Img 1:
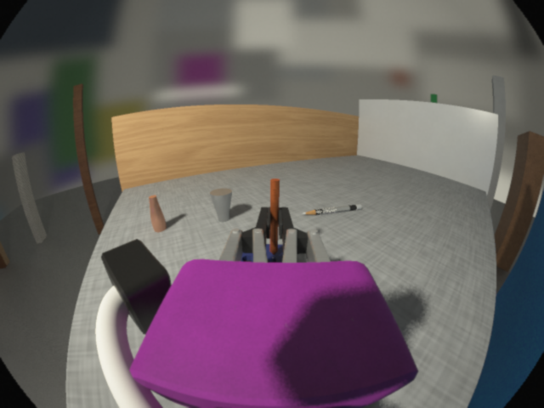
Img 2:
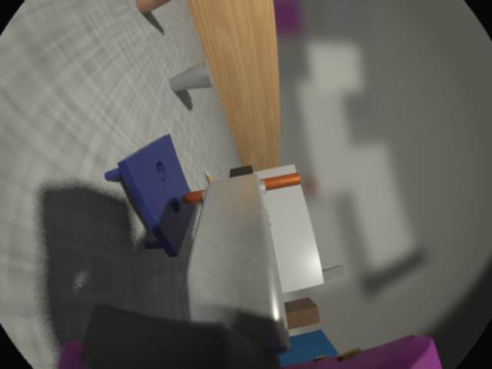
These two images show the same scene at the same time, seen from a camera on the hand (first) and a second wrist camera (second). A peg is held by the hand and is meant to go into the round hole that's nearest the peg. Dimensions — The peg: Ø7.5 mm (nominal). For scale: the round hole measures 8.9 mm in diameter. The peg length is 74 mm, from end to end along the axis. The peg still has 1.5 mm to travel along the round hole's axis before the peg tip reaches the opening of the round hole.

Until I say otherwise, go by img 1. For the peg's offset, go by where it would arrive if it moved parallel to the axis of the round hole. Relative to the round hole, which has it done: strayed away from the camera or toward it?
away
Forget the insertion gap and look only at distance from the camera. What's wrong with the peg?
Too far from the camera.
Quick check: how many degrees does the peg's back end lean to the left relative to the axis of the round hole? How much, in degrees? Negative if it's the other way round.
-1
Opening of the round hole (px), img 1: [271, 260]
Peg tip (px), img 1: [273, 254]
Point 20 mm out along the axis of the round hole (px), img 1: [271, 243]
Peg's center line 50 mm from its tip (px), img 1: [274, 207]
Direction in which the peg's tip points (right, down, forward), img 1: [-0.01, 0.93, 0.36]
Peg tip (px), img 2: [182, 199]
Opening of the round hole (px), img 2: [176, 204]
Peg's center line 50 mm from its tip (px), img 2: [259, 185]
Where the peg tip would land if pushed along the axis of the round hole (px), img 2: [180, 199]
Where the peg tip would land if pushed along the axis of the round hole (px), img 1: [273, 255]
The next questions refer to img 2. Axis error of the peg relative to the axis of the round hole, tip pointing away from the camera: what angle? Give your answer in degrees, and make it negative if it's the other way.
-1
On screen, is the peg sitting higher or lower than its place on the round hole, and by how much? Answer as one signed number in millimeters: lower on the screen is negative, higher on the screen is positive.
+3 mm
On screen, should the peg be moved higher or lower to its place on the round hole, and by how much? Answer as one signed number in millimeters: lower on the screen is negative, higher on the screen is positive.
-3 mm
